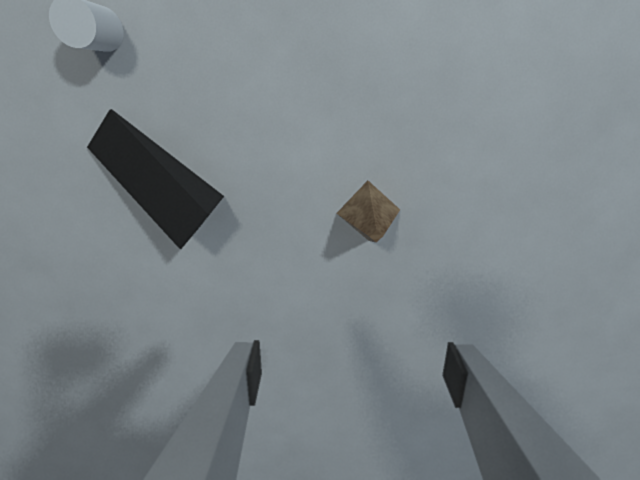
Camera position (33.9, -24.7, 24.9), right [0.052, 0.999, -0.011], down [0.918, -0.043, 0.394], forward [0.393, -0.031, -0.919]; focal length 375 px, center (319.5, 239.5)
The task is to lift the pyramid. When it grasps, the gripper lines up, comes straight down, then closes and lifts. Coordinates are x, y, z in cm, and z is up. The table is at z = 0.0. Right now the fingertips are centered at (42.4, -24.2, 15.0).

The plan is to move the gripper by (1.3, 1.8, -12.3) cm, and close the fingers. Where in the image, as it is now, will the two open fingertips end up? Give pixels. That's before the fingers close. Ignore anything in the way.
(320, 242) and (414, 242)

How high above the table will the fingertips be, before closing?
2.7 cm

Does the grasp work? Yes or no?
No

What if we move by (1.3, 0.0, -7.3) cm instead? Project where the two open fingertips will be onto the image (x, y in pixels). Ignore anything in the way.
(285, 282) and (401, 283)

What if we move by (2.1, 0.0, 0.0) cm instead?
(267, 403) and (439, 405)
